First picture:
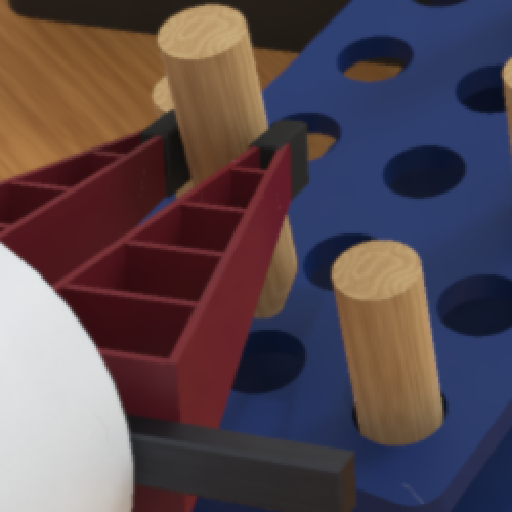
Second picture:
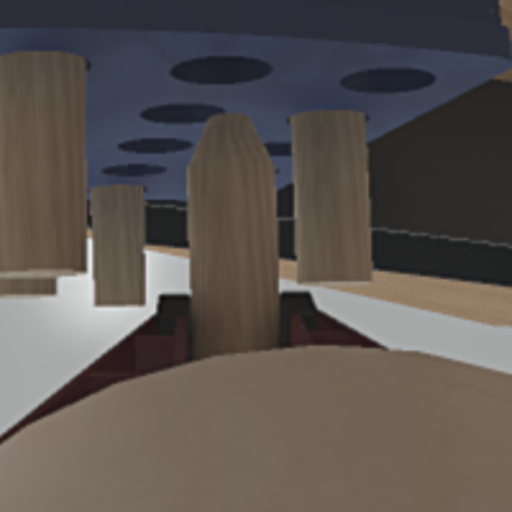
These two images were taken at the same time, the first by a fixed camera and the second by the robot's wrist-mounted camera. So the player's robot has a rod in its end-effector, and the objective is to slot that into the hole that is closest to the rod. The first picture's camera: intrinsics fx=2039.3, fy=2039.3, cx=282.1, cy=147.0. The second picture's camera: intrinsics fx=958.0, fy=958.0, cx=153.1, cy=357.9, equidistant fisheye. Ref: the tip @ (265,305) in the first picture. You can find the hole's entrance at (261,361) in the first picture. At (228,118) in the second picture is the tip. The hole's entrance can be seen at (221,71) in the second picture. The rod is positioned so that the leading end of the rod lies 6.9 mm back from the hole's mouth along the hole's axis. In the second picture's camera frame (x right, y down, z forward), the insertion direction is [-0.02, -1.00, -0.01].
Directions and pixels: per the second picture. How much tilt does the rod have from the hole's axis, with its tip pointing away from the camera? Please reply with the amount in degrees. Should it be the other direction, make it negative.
1

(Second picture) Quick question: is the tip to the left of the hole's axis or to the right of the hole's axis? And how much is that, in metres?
0.0011 m right

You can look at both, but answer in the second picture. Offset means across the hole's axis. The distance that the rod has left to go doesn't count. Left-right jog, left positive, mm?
1.1 mm

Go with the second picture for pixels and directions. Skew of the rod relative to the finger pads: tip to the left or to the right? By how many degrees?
0°

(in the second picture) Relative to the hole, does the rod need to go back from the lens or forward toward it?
Forward toward the lens, 9.4 mm.
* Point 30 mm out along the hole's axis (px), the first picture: (237,252)
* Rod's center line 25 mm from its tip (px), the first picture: (244,216)
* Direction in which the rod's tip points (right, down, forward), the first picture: [0.16, 0.77, 0.62]
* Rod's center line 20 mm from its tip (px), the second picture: (232,220)
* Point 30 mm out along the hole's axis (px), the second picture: (226,231)
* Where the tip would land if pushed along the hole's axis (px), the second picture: (227,84)
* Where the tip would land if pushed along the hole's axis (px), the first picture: (270,329)

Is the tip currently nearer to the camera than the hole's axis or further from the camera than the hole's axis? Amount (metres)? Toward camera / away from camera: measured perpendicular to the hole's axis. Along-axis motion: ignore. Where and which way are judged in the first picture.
0.0089 m further
